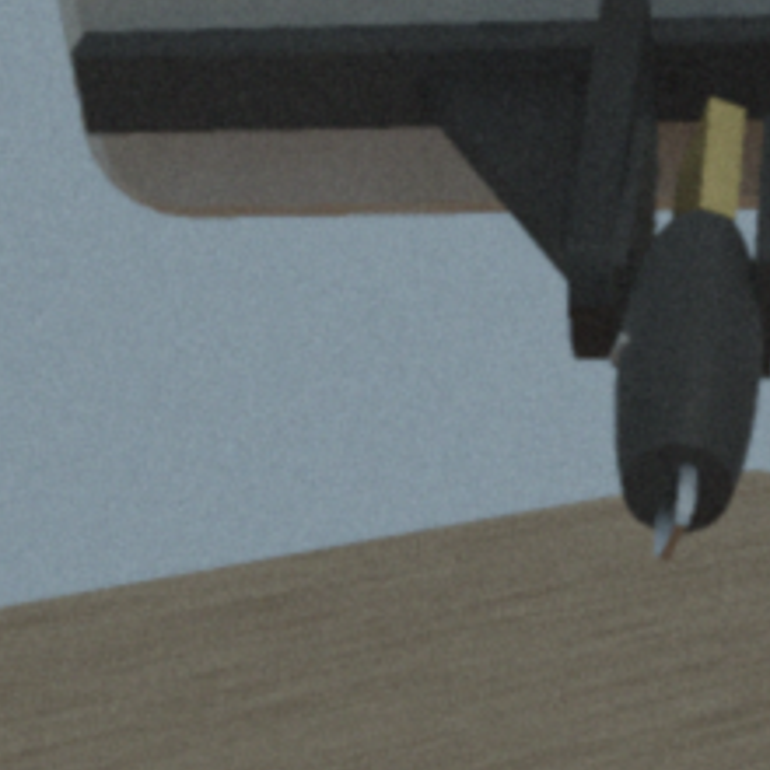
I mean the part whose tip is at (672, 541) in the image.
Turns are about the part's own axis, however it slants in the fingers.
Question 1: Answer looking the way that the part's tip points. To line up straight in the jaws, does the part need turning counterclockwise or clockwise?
clockwise

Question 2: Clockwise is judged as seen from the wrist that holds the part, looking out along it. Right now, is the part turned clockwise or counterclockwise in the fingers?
counterclockwise
